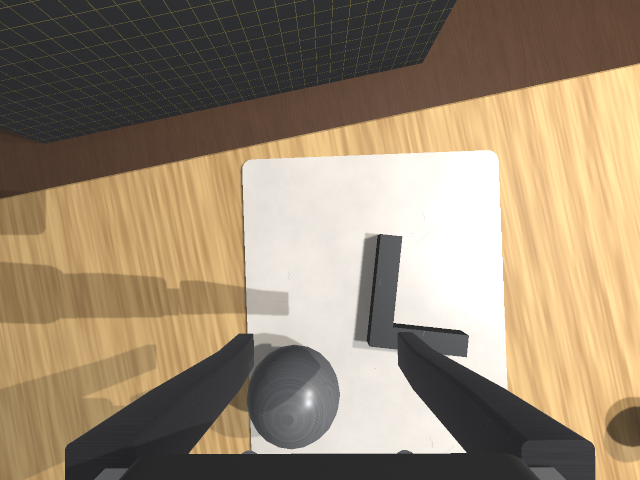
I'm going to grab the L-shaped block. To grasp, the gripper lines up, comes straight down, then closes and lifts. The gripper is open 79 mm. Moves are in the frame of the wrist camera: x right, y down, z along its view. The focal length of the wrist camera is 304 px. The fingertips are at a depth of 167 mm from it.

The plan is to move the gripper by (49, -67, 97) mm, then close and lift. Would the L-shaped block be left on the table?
No.

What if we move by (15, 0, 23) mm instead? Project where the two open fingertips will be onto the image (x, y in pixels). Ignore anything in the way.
(286, 337) and (412, 336)

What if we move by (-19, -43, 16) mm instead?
(227, 269) and (358, 267)

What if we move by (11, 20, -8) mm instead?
(271, 393) and (422, 392)

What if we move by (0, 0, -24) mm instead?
(243, 368) and (410, 367)
